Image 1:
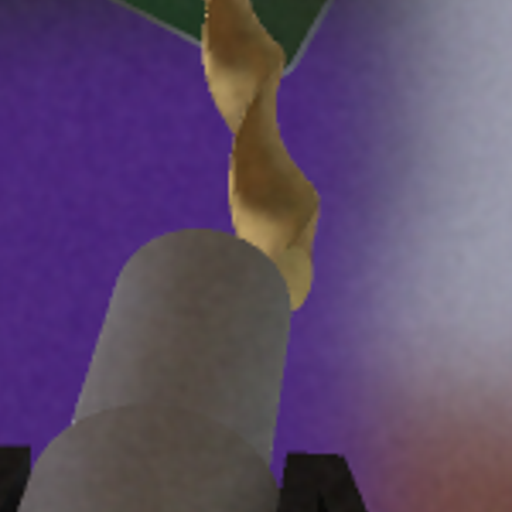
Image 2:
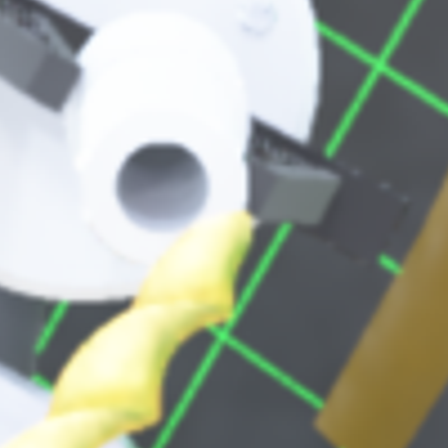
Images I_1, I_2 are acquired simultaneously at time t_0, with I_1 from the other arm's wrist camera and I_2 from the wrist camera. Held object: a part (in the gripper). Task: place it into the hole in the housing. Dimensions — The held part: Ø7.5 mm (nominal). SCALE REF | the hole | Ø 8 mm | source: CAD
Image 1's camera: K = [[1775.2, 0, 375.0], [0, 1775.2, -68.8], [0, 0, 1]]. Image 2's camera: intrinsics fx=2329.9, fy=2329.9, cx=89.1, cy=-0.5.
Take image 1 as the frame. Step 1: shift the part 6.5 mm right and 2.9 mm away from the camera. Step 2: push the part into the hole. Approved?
No. That move goes the wrong way. Tilt the part's tail end 15.8 degrees right and 13.5 degrees away from the camera, pivoting on its leading end. Shift the part 6.5 mm left and 2.9 mm away from the camera. Then push it straight in.
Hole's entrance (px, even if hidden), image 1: [203, 304]
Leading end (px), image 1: [291, 279]
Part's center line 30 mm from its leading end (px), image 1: [240, 42]
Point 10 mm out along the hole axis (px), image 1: [218, 240]
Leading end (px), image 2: [225, 247]
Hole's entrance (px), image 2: [162, 187]
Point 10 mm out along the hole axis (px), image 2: [164, 217]
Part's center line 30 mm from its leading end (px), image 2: [103, 404]
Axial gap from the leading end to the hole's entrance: 1.2 mm
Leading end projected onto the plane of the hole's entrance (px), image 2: [225, 243]
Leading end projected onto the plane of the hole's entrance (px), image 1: [290, 287]

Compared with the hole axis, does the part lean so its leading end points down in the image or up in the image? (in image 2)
Up

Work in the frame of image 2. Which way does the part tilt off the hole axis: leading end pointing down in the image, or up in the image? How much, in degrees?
Up, 7.3 degrees
